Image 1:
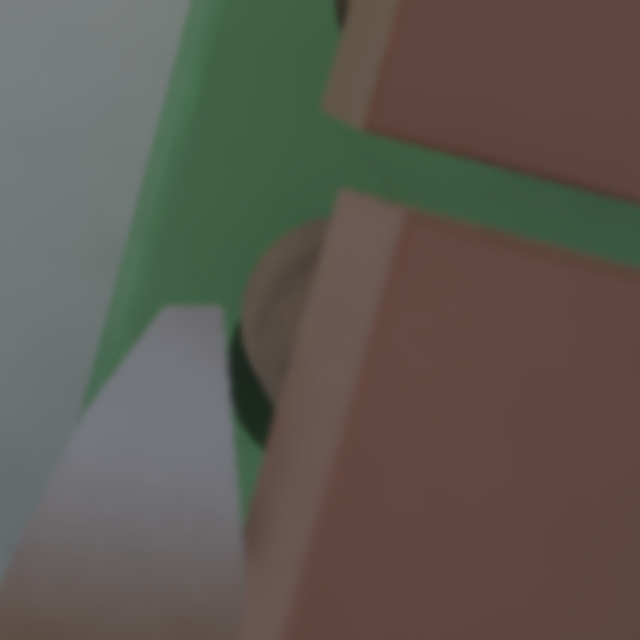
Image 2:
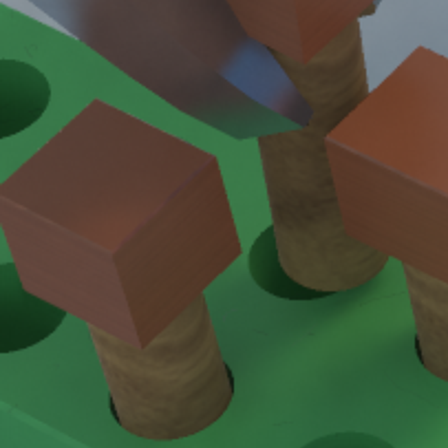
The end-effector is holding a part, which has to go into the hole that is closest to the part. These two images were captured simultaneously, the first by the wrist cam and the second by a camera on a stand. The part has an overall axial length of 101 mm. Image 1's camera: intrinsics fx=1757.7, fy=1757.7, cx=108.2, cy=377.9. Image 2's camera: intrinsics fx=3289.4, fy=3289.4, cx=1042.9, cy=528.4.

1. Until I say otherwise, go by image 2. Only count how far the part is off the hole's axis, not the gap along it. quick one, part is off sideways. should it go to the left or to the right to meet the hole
to the left
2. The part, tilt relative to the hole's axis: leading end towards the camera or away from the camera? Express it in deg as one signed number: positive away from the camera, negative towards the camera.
+2
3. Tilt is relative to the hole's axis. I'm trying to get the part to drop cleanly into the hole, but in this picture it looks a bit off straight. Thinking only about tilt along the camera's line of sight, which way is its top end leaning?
Toward the camera
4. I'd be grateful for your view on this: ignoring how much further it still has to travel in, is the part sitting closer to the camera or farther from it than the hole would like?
closer
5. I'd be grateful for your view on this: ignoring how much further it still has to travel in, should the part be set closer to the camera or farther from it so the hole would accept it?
farther
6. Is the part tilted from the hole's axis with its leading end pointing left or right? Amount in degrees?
left, 3°
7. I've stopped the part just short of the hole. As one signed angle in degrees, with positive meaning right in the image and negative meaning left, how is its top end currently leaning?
3°
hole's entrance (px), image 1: (335, 369)
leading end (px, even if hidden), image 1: (341, 315)
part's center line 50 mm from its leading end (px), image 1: (422, 390)
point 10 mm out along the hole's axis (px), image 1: (347, 389)
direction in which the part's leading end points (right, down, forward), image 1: [0.00, -0.16, 0.99]
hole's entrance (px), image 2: (308, 255)
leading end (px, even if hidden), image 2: (335, 255)
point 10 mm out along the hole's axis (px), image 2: (300, 221)
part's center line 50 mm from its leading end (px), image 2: (307, 81)
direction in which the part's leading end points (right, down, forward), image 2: [-0.06, 0.60, 0.80]
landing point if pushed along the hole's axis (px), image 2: (337, 263)
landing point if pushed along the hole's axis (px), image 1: (339, 312)
